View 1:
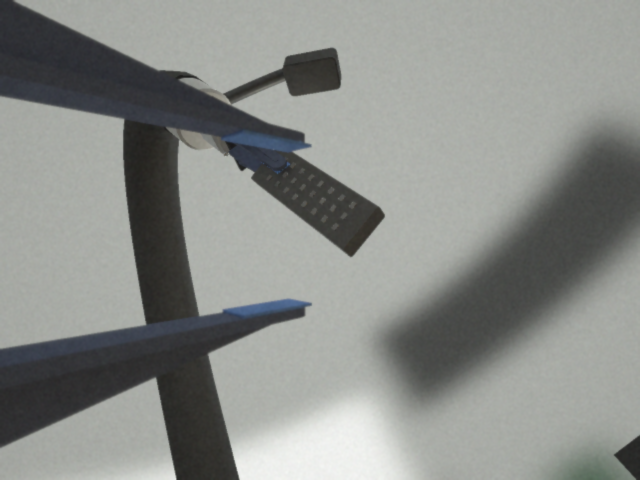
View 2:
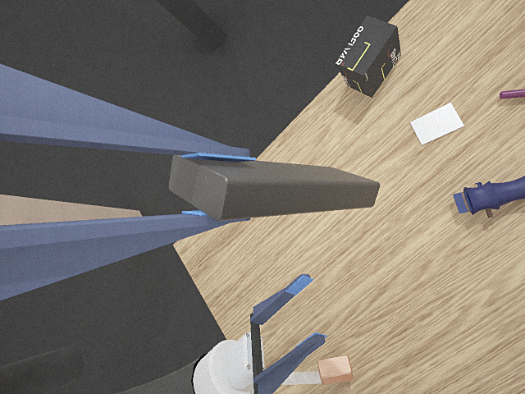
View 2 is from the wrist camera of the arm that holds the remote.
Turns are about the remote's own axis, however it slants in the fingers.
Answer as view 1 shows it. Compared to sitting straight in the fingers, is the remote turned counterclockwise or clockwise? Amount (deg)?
Counterclockwise, 18°

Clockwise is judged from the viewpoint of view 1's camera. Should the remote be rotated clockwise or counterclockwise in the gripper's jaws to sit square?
Clockwise

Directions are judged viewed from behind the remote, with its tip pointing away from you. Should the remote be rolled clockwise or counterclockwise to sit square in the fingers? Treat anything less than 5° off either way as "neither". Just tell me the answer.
Counterclockwise

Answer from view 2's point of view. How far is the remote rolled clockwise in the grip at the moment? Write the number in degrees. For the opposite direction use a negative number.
18
